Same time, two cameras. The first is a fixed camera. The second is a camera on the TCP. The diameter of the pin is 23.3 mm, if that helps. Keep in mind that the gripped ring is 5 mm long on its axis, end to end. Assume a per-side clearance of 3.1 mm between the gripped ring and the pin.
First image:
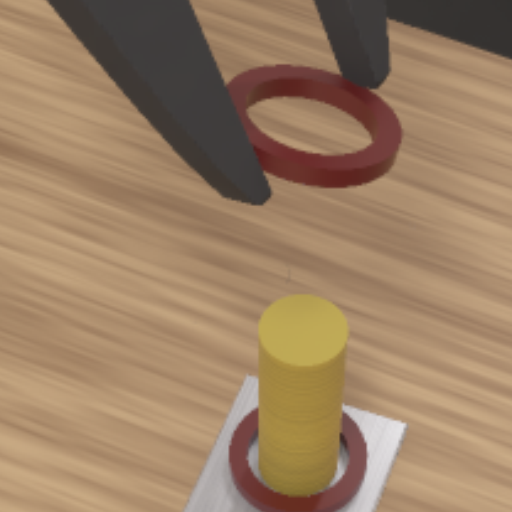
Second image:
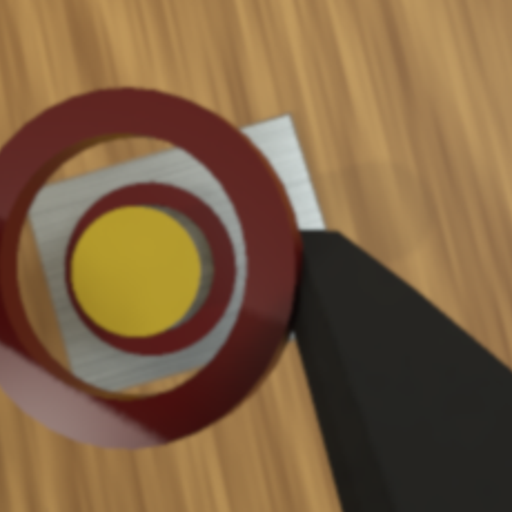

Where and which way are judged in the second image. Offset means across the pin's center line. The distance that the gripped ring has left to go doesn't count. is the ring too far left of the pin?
no
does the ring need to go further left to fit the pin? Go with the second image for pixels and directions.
yes
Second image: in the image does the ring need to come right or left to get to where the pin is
left
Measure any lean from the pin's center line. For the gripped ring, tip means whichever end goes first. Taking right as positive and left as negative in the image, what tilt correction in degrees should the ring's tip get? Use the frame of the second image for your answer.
-16°
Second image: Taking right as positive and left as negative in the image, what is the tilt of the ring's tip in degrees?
16°
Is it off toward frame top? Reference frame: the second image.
Yes
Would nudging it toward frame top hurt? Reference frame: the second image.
Yes
